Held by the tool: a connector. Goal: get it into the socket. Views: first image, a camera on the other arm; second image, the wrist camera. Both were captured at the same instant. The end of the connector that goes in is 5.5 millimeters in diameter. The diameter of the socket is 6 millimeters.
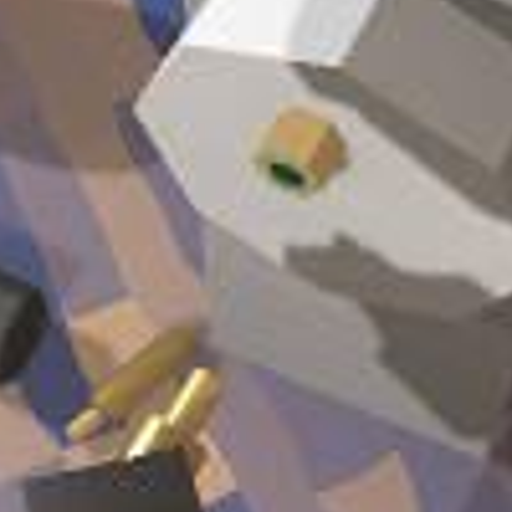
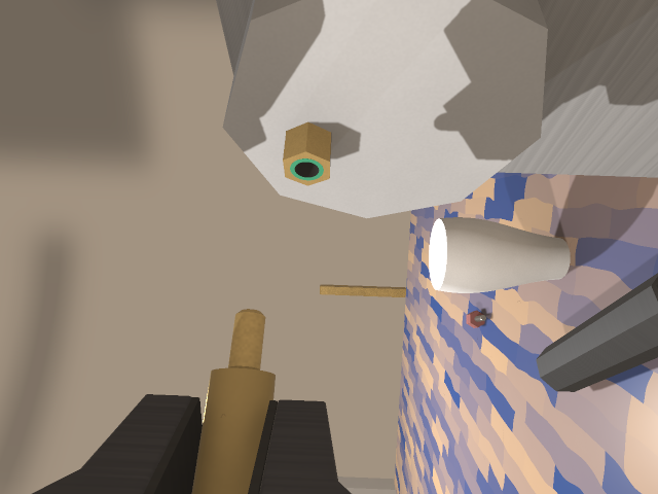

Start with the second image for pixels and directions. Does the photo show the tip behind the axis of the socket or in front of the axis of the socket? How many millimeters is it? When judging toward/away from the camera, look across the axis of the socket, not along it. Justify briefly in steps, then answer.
The second image: tip at [251, 312], socket at [306, 169]
The first image: tip at [212, 375], socket at [287, 175]
Let g be the gap along the axis, d the offset away from the second image's camera, and s the offset to the right in the second image
s ≈ -8.5 mm
In the second image it looks 26.6 mm out along the axis: 0.78 g + 0.63 d + 0.03 s = 26.6
In the first image it looks 5.0 mm across the axis (right is positive): -1.0 d + 0.1 s = 5.0
Solving: g = 39.2 mm, d = -5.8 mm
Final answer: 5.8 mm in front
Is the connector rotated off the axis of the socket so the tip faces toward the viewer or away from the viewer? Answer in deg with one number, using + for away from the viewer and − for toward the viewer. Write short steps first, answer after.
If it were straight, the connector would be seen about 71° from end-on
It's seen about 73° from end-on
Its back end leans 73 - 71 = 2° away from the viewer, so its tip points toward the viewer
Final answer: -2
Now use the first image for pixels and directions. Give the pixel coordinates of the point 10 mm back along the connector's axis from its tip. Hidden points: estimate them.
[177, 431]
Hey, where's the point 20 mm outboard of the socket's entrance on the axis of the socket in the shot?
[231, 273]
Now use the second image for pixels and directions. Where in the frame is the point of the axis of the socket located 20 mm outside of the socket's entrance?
[301, 240]
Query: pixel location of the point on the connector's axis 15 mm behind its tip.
[240, 398]
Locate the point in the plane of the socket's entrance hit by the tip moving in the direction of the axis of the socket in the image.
[272, 148]
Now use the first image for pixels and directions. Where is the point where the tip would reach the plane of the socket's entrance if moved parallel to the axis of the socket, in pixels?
[328, 168]
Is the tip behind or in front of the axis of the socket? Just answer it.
In front
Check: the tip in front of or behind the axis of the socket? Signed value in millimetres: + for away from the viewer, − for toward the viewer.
-9.0
